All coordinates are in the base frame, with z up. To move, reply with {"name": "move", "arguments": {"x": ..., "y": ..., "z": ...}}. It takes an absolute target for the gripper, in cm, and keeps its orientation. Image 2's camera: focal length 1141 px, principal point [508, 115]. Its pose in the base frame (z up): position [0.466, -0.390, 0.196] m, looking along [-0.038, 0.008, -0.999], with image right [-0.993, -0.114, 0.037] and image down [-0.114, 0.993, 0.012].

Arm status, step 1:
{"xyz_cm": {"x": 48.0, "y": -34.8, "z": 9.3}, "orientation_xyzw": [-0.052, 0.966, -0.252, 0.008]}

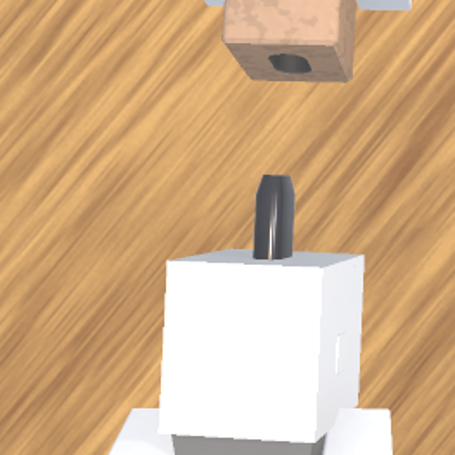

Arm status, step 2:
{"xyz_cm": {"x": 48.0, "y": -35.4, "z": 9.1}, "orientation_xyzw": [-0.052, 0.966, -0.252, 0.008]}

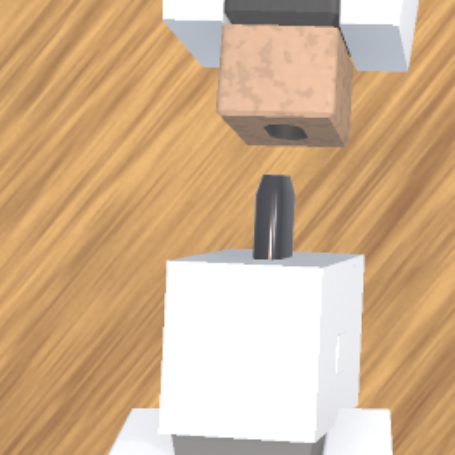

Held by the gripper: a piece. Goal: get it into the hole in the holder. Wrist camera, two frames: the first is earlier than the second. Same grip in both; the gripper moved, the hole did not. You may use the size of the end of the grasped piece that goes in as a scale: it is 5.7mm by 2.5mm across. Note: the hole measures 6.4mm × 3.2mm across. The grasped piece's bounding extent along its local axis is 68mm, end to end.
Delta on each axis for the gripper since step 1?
{"x": 0.0, "y": -0.6, "z": -0.2}

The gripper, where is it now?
{"x": 48.0, "y": -35.4, "z": 9.1}

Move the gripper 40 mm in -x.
{"name": "move", "arguments": {"x": 44.0, "y": -35.4, "z": 9.1}}
